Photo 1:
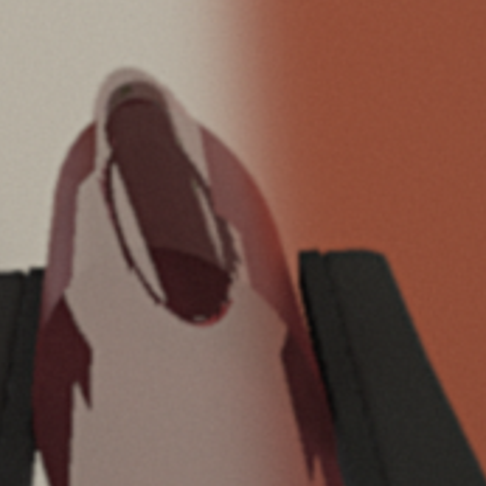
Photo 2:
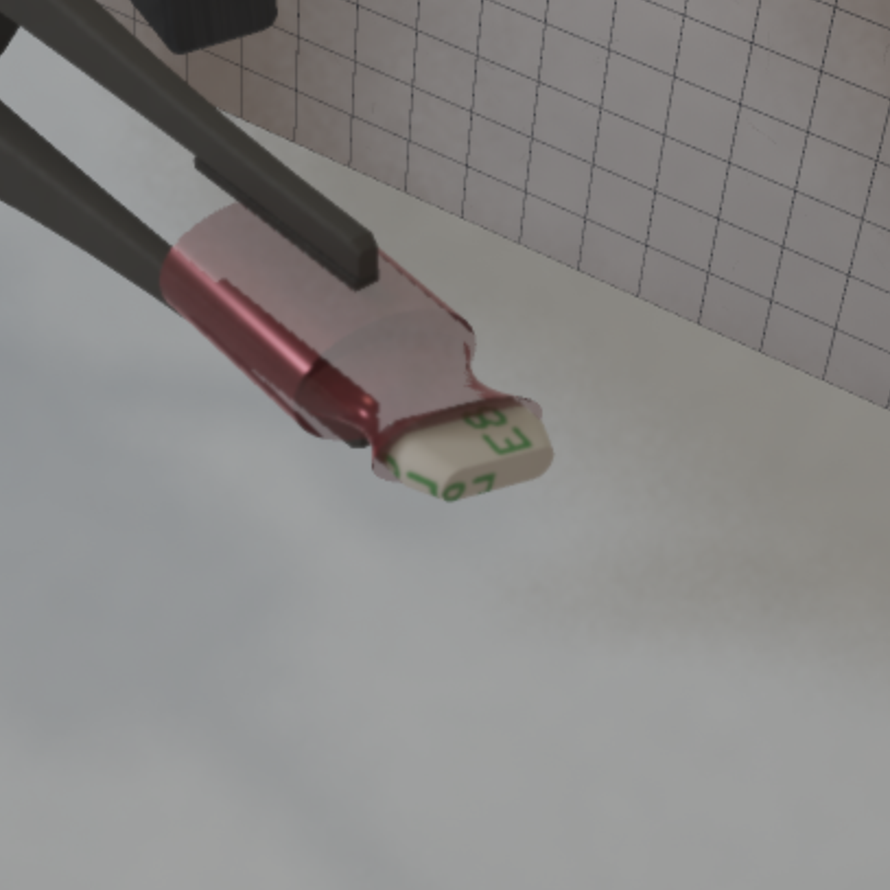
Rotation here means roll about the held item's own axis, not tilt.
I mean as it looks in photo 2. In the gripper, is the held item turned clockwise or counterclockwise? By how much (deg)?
Clockwise, 16 deg

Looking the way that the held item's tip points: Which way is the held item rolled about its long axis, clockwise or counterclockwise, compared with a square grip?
Counterclockwise

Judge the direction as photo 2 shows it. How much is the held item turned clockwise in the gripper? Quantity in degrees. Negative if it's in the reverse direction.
16

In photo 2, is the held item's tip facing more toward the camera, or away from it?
Toward
